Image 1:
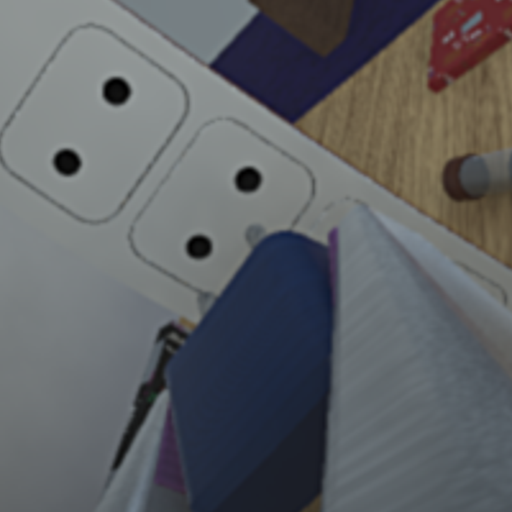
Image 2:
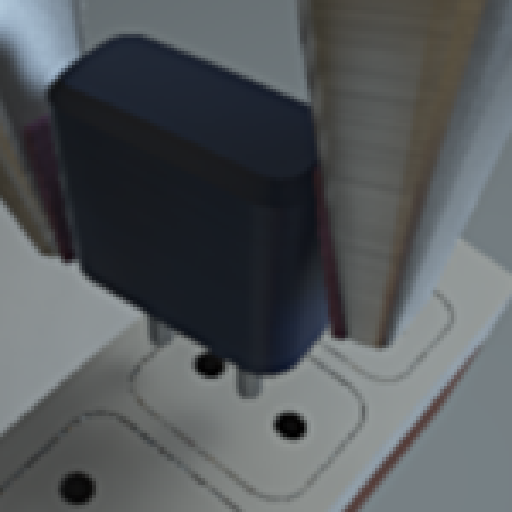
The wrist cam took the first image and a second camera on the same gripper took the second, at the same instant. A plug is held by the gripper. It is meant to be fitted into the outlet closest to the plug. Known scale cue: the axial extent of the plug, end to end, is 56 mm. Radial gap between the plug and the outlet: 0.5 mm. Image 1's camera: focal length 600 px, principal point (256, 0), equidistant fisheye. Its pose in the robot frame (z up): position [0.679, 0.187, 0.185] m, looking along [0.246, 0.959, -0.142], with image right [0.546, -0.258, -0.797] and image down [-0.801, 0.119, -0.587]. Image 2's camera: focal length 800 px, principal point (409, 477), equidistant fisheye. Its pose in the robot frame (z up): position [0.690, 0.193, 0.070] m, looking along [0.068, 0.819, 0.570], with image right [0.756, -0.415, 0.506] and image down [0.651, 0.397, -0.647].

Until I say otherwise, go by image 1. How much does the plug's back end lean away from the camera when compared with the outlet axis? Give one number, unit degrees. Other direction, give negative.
9

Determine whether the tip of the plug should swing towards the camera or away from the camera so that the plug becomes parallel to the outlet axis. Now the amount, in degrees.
away, 9°

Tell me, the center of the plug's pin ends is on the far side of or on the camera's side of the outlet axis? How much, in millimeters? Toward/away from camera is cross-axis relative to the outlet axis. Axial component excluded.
far side, 9 mm

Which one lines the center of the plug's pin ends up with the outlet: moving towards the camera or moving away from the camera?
towards

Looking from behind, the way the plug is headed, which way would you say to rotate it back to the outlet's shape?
Clockwise.

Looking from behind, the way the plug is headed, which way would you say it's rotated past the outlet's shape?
Counterclockwise.

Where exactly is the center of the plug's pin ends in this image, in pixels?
(230, 265)

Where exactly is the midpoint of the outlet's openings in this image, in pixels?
(223, 214)

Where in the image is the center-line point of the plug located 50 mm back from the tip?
(297, 436)

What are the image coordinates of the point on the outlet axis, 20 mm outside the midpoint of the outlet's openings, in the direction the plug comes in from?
(238, 248)

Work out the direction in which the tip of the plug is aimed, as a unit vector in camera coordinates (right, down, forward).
[-0.23, -0.12, 0.97]

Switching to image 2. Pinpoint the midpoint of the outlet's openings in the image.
(249, 395)

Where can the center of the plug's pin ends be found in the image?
(204, 363)

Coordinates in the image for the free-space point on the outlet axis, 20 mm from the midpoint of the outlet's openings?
(269, 325)

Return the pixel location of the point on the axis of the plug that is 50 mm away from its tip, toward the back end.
(196, 132)

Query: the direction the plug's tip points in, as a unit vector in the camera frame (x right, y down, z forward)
[-0.18, 0.45, 0.88]

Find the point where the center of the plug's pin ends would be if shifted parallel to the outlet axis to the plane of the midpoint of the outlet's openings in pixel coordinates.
(199, 389)

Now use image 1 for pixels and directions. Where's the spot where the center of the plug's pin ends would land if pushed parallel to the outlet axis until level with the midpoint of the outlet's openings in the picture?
(224, 251)
